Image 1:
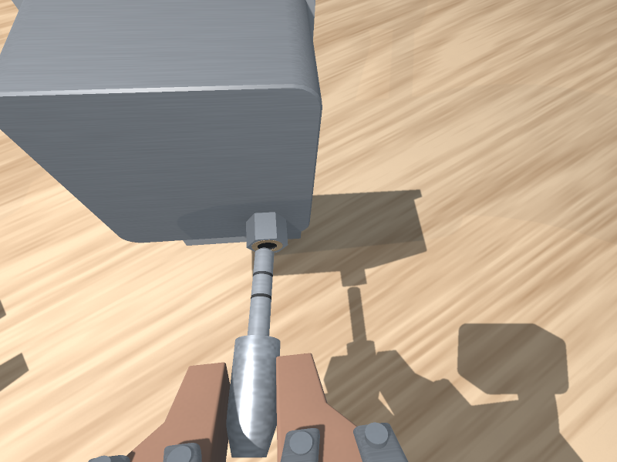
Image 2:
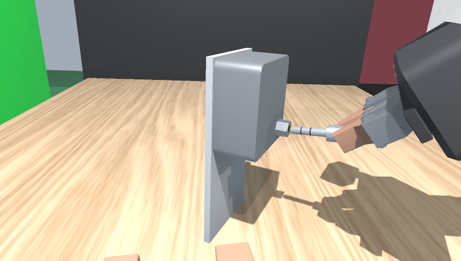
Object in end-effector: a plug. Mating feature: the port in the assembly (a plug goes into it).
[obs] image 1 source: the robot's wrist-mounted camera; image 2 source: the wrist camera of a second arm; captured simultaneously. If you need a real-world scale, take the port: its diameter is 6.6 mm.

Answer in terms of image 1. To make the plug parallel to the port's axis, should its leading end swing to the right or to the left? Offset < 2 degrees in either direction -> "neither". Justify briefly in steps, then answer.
Leading end at [264, 250]
50 mm back along its center line: [252, 420]
If it were straight, that would be at [271, 419]
The difference has a component of 19.0 px to the left
At about 3.82 px/mm, that's 19.0 / 3.82 = 5.0 mm
Its back end leans asin(5.0 / 50) = 6° that way, so its leading end points to the right
Answer: left
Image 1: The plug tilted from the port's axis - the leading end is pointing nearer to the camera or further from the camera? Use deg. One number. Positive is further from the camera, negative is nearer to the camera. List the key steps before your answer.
If it were straight, the plug would be seen about 68° from end-on
It's seen about 61° from end-on
Its back end leans 68 - 61 = 7° nearer to the camera, so its leading end points further from the camera
Answer: 7
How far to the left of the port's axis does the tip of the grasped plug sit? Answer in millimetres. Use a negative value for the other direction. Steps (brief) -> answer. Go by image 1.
Leading end at [264, 250], port at [267, 246]
Gap along the axis ≈ 1.6 mm
Pushed straight in, it lands at [264, 246]
Its miss has a component of 2.7 px to the left
Scale that way ≈ 2.98 px/mm
Offset = 2.7 / 2.98 = 0.9 mm
Answer: 0.9
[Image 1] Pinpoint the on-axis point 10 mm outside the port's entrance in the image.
[268, 274]
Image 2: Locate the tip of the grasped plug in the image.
[290, 129]
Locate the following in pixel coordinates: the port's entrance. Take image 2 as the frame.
[289, 129]
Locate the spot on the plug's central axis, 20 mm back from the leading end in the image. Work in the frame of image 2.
[314, 131]
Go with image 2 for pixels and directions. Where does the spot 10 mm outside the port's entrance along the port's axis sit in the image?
[301, 131]
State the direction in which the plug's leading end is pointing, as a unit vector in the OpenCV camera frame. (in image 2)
[-0.86, -0.09, 0.51]
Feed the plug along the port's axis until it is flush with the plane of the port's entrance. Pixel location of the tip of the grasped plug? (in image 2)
[288, 129]
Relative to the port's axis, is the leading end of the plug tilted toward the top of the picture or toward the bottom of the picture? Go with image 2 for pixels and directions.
down
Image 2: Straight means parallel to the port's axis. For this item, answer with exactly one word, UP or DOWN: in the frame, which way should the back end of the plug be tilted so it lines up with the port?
DOWN
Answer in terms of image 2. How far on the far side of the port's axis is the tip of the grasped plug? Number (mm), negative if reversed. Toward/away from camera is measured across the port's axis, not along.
-0.8
